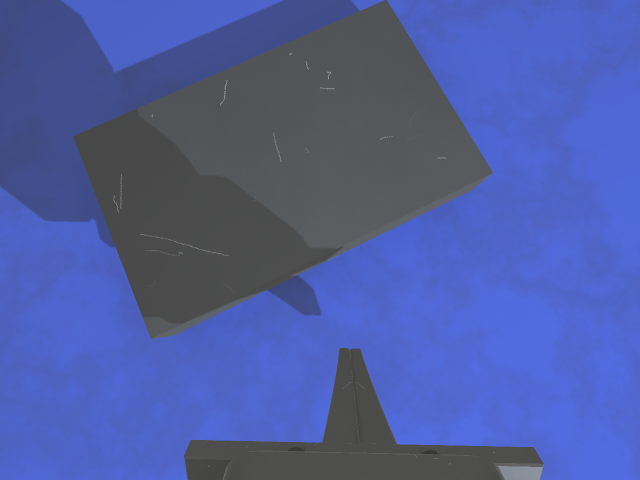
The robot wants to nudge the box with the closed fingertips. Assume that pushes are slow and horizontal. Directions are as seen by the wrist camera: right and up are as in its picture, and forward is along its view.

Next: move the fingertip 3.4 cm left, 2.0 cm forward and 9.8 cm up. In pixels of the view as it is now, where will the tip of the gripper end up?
(271, 127)

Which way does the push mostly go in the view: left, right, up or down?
up

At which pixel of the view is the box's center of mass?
(282, 164)

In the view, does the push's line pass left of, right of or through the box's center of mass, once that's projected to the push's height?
Through it

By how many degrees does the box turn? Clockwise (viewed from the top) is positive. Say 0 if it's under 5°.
0

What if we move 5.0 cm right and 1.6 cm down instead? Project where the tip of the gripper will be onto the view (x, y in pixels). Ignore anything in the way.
(473, 394)

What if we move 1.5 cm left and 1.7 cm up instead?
(311, 313)
